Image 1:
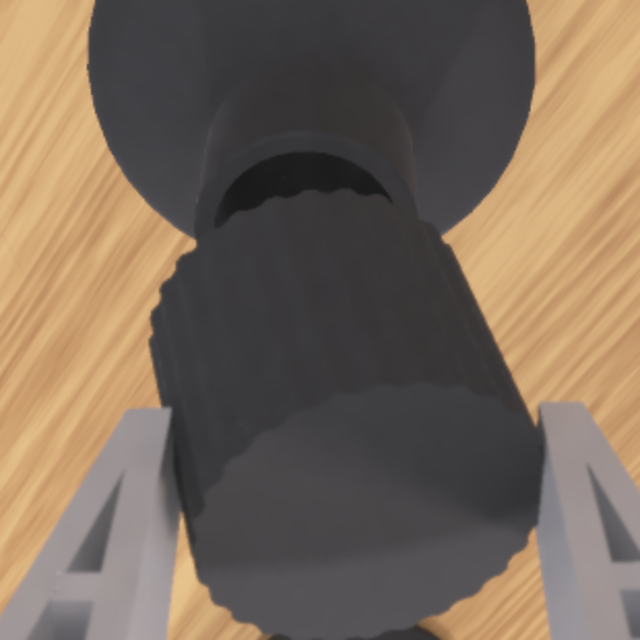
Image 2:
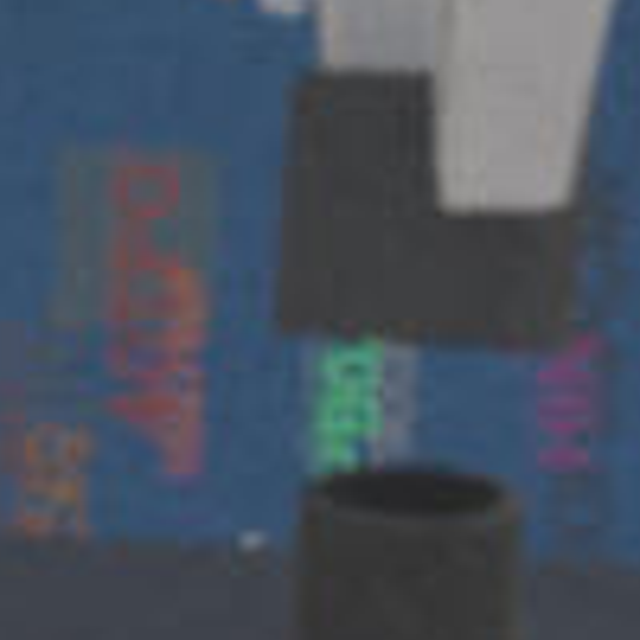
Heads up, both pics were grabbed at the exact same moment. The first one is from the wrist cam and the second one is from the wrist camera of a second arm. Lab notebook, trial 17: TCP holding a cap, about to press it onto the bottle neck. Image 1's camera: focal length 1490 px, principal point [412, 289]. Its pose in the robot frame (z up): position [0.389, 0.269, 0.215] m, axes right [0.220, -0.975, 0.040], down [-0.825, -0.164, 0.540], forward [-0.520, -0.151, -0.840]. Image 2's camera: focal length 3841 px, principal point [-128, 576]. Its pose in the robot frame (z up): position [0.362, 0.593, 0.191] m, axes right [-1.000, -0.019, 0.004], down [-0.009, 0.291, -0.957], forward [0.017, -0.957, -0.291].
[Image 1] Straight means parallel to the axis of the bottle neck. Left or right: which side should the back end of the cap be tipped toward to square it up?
Left
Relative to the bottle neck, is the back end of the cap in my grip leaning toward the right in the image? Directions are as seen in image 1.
Yes
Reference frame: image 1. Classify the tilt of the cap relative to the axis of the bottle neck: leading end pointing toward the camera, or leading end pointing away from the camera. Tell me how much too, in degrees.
Toward, 6 deg
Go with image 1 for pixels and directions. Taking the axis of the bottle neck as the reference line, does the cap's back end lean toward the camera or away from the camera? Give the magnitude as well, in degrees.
Away, 6 deg
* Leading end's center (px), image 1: [309, 320]
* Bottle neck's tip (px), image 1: [307, 233]
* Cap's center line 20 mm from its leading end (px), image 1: [365, 491]
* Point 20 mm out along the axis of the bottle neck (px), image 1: [302, 360]
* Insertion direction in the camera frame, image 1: [-0.04, -0.54, 0.84]
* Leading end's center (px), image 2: [421, 343]
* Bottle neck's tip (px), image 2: [412, 492]
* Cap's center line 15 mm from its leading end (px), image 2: [434, 174]
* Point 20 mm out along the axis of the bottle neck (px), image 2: [422, 274]
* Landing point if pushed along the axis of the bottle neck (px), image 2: [414, 490]
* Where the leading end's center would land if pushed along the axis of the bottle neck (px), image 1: [312, 237]
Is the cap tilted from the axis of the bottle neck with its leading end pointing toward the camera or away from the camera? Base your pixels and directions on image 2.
Toward
